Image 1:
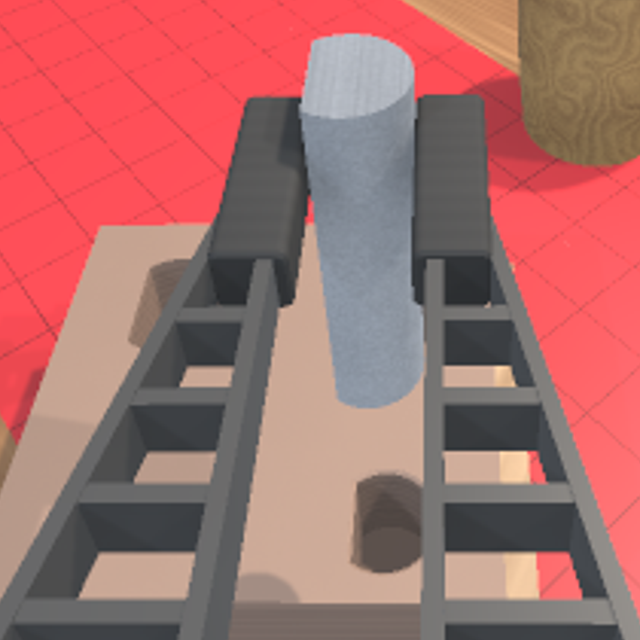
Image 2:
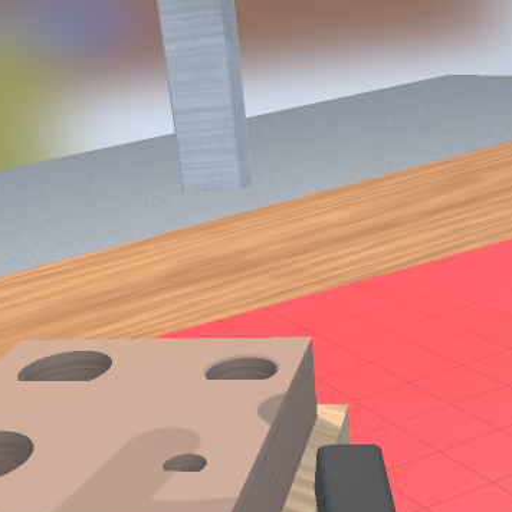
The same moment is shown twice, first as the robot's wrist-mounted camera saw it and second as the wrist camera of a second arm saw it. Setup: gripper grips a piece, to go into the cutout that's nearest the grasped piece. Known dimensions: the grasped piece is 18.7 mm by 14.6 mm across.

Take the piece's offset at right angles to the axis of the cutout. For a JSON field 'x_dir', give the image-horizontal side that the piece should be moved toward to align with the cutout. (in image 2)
right
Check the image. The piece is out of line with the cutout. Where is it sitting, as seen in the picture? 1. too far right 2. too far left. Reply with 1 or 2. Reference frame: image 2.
2
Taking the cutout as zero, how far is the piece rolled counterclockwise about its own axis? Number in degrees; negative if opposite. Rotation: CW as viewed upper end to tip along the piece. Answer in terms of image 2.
0
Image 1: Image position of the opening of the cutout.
x=384, y=519
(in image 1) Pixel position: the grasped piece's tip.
x=371, y=361
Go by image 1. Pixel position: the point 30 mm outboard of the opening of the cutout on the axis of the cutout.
x=377, y=438
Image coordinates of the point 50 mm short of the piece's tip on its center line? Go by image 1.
x=352, y=149
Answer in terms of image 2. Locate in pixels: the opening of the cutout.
x=241, y=369
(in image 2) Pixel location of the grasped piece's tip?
x=217, y=186
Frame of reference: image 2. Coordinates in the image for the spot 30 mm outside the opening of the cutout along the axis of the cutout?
x=230, y=269
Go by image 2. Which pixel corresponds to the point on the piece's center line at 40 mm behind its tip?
x=198, y=23
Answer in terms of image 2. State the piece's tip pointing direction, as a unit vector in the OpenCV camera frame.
[0.13, 0.89, 0.43]
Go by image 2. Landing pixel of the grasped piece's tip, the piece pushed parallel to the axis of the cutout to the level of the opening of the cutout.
x=237, y=369
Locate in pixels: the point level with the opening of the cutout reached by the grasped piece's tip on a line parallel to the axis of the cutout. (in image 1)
x=384, y=515
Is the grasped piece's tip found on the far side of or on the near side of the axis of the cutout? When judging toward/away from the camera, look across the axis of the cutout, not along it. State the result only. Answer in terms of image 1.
far side
